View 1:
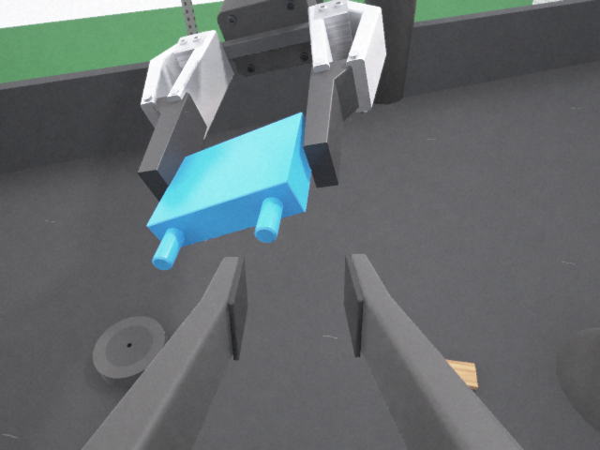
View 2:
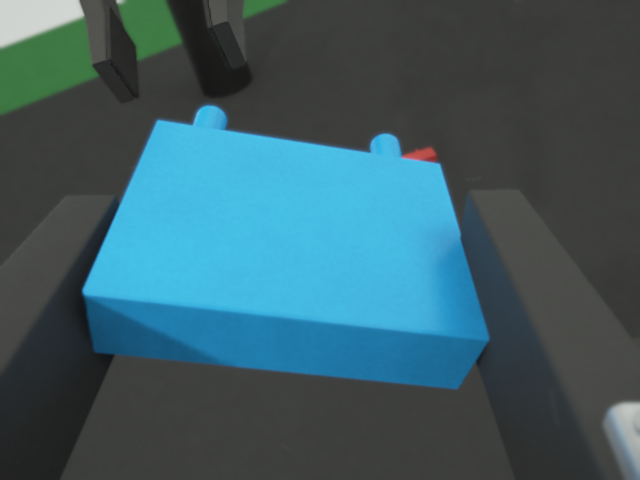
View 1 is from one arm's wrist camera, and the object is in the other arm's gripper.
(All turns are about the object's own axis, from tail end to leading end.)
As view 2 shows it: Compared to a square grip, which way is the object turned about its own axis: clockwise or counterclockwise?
clockwise

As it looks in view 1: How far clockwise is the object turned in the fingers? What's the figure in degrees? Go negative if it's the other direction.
-11
